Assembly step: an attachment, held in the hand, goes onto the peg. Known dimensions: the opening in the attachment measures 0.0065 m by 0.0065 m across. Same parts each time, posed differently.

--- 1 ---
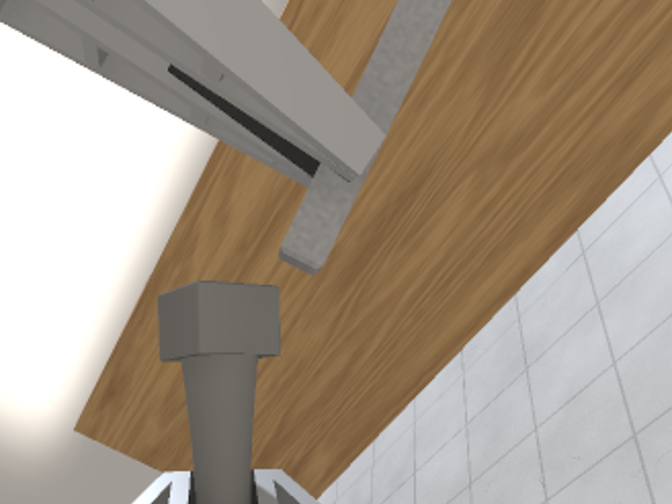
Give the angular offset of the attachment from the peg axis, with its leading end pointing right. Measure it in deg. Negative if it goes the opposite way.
-27
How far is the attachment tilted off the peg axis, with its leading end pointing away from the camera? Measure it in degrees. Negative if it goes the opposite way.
2
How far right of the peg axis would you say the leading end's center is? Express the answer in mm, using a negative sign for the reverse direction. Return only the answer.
-8
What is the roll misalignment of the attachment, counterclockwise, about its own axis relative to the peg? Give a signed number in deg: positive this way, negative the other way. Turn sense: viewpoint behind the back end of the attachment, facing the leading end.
-30

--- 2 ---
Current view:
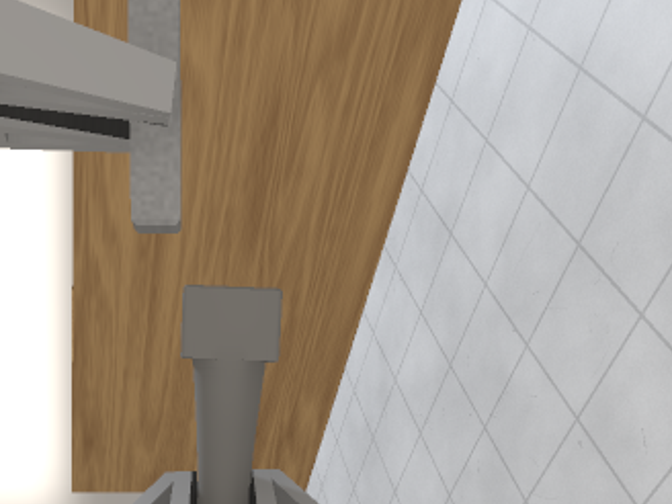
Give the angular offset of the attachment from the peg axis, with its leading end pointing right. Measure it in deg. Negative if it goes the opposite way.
2
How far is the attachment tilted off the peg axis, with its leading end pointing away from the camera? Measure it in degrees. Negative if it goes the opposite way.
-2
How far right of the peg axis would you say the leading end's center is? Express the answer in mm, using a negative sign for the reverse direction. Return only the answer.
10
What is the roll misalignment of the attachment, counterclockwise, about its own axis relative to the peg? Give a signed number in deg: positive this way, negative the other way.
1

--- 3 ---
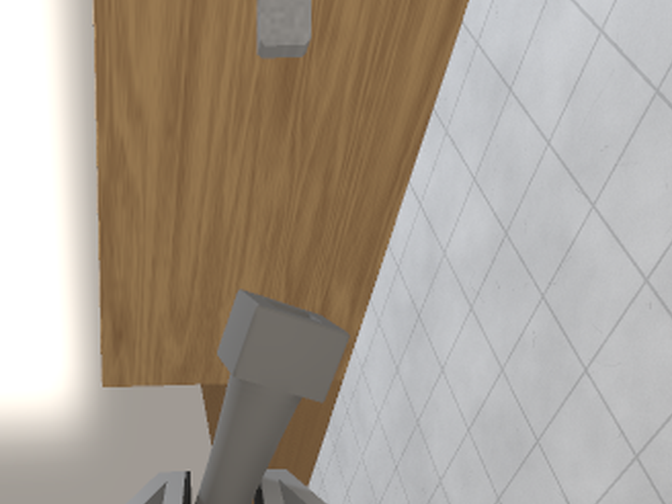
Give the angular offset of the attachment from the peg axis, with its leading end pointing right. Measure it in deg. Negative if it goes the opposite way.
21
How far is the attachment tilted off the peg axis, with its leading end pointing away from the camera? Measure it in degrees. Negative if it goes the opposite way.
-5
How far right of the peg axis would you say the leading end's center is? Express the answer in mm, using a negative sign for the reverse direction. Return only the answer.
1
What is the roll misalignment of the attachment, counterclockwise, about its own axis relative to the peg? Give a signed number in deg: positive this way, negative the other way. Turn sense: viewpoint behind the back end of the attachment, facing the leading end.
-11

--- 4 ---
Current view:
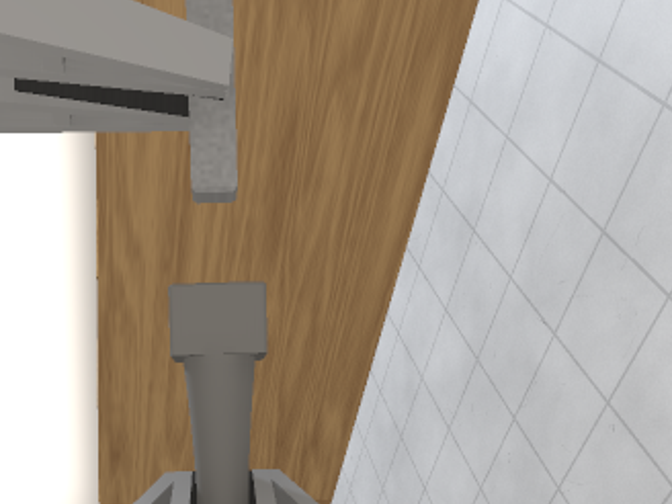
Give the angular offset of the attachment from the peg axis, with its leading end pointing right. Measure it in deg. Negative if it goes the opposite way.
0
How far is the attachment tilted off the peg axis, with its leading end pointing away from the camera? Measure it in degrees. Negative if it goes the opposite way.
0
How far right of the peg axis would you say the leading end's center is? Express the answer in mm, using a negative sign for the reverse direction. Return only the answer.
0
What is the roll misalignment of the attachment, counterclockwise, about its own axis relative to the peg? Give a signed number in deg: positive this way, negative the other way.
0

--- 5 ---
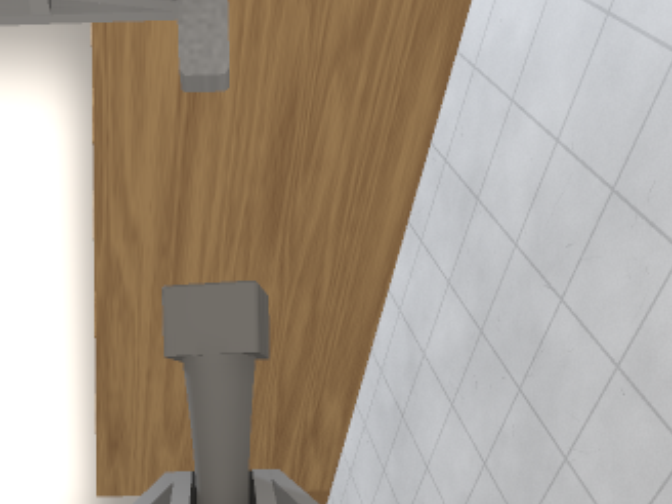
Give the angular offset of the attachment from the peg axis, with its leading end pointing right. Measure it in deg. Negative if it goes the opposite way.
0
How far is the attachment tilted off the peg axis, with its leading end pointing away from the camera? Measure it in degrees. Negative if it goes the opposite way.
0
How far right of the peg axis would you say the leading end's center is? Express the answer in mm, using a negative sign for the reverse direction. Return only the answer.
1
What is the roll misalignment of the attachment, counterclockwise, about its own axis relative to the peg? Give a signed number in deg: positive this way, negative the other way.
11

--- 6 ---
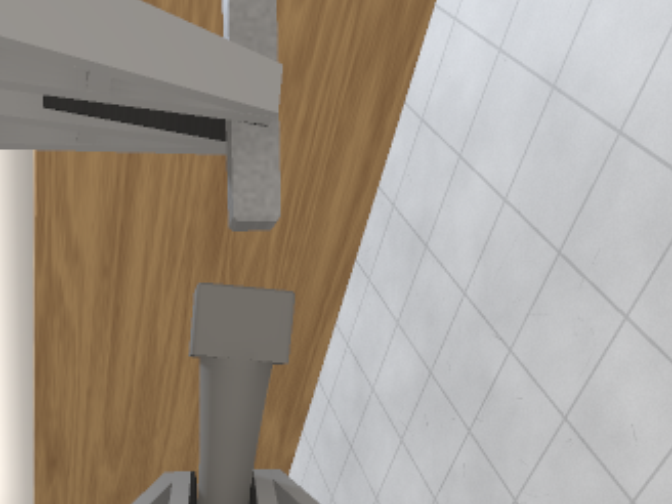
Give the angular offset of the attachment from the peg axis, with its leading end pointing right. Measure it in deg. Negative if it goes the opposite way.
7
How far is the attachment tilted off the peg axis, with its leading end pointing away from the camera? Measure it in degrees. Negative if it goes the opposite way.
-3
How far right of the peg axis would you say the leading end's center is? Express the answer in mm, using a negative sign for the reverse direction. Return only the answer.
-2
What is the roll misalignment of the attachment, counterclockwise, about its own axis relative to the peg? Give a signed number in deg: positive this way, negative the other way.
1

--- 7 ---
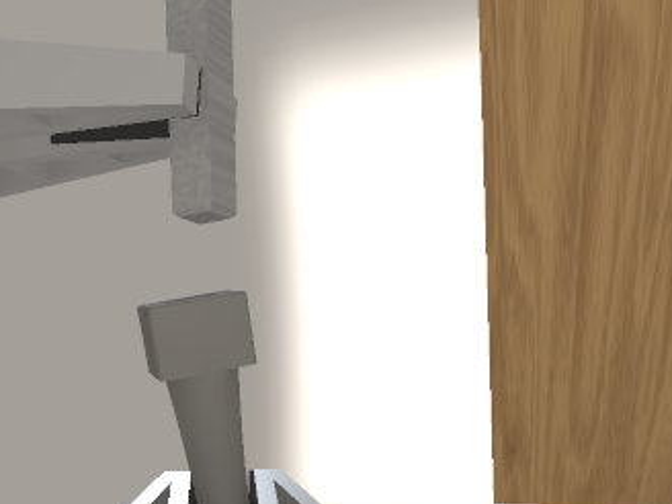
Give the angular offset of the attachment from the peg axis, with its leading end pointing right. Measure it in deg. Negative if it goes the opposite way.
-8
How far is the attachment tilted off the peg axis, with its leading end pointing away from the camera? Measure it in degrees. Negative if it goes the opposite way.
-11
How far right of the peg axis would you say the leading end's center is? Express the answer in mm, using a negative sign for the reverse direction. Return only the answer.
-2

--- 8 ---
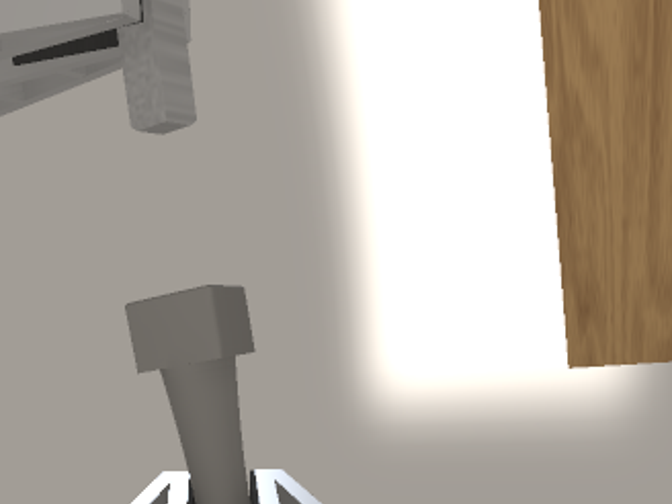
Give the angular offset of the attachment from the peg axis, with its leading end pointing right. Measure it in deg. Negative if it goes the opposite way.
-3
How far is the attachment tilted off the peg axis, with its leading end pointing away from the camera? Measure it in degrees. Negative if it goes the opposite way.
3
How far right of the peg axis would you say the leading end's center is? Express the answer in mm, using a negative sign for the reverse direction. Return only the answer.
0
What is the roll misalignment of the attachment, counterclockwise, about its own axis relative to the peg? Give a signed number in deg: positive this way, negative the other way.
-14
